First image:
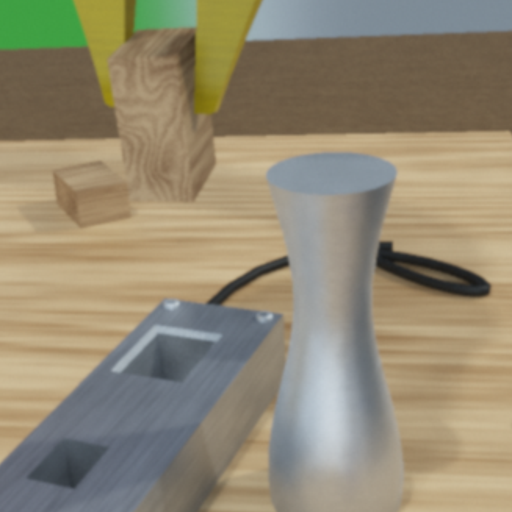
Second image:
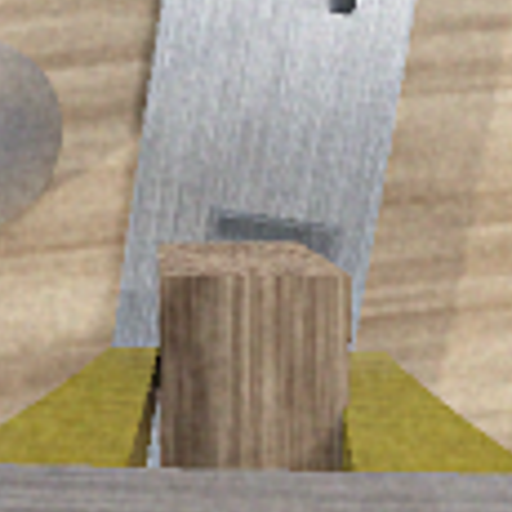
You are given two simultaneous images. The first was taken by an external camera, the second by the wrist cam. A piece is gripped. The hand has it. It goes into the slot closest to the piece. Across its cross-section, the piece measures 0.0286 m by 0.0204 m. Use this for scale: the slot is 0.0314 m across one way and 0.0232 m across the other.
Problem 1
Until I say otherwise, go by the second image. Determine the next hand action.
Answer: Tilt the piece's tail end 5 degrees down in the image, pivoting on its tip. Twist it 8 degrees clockwise, as seen from its tail end. Move the piece 9.7 mm right and 8.9 mm down in the image. Then slide it straight in.
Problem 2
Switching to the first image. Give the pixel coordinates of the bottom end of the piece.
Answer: (174, 182)
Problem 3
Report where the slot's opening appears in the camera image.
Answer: (168, 352)
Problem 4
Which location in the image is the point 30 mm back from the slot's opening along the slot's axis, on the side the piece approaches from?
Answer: (161, 274)
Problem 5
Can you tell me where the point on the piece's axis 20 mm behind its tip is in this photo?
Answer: (166, 122)
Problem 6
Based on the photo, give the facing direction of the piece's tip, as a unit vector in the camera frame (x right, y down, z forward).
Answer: [0.12, 0.88, 0.47]
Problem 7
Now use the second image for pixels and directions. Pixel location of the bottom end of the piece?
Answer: (228, 341)
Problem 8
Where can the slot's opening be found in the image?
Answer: (263, 303)
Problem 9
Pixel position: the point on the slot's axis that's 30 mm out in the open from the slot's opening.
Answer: (275, 339)
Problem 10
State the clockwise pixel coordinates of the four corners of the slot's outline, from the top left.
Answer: (218, 217), (334, 234), (307, 385), (195, 370)
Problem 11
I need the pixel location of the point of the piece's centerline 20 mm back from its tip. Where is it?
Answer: (238, 366)
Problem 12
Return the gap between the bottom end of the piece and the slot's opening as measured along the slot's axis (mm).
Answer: 66.5
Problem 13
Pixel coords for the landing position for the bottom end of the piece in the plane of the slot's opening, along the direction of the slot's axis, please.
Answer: (214, 260)
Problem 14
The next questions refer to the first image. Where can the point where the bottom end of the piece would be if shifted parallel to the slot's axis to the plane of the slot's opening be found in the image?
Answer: (188, 366)
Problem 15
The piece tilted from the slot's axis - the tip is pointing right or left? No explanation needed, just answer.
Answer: right
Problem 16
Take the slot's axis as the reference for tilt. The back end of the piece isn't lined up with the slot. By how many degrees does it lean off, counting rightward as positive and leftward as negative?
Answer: -3°
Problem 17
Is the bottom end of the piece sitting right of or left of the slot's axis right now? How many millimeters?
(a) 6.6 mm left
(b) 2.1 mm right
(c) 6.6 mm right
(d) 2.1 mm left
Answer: c
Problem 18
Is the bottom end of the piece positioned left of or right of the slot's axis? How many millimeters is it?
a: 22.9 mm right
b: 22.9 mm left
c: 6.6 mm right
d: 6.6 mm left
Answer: c
